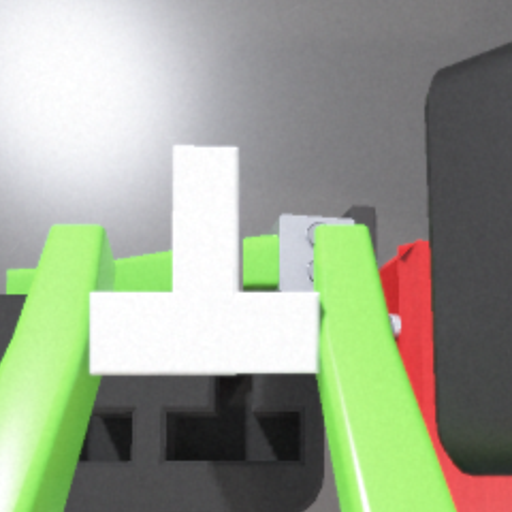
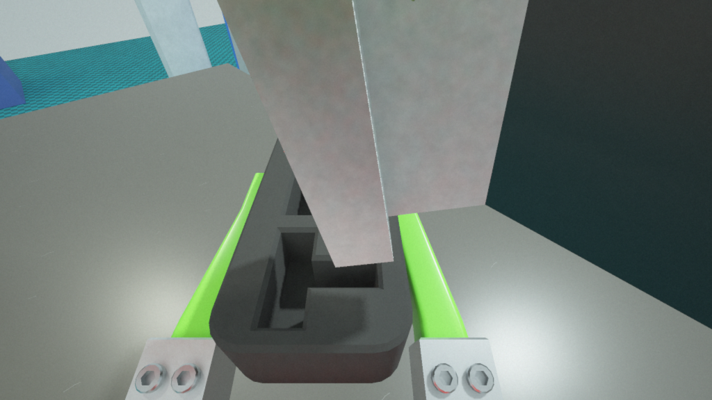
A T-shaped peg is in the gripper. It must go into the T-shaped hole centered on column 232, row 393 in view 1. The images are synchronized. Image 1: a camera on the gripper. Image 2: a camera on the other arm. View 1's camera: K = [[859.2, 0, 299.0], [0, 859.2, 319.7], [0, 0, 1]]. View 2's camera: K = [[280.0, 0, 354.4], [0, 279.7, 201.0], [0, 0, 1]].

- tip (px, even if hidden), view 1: (221, 282)
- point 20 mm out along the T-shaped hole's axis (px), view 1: (225, 381)
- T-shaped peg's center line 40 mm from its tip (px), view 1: (209, 266)
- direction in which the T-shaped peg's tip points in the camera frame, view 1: [-0.05, 0.00, 1.00]
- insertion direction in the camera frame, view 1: [-0.02, 0.19, 0.98]
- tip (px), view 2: (406, 201)
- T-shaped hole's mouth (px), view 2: (323, 271)
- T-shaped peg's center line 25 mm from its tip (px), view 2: (394, 52)
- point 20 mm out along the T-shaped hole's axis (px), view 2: (315, 209)
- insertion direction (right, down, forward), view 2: [0.00, 0.73, 0.69]
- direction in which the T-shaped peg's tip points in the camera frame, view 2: [0.18, 0.69, 0.70]
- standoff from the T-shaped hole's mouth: 21.5 mm
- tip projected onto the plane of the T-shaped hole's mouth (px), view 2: (394, 268)
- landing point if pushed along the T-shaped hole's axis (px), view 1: (230, 307)
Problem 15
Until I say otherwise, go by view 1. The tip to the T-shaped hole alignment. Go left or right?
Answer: right
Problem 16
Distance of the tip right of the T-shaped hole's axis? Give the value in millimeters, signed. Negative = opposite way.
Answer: -0.8
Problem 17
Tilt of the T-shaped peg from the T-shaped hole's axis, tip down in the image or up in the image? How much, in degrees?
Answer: up, 10°
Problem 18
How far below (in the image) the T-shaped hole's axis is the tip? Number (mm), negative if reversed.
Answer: -16.3
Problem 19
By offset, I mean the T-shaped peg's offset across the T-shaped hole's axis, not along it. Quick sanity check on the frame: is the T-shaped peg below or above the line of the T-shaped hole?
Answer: Above
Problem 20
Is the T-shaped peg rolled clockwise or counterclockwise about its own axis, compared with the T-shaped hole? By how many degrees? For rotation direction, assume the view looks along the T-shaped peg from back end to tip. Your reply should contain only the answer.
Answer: 0°
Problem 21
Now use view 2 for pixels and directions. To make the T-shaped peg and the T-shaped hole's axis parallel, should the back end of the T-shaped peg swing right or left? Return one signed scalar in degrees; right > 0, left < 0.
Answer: 10
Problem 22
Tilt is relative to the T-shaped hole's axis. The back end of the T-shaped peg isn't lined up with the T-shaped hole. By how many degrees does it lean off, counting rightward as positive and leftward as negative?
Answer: -10°
